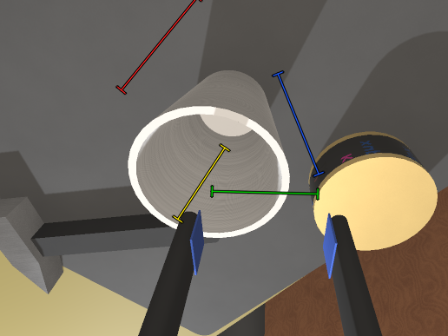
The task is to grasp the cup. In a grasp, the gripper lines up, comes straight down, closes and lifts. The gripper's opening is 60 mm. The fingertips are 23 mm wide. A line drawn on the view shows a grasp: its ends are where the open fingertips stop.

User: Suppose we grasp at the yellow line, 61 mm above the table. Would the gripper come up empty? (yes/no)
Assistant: no
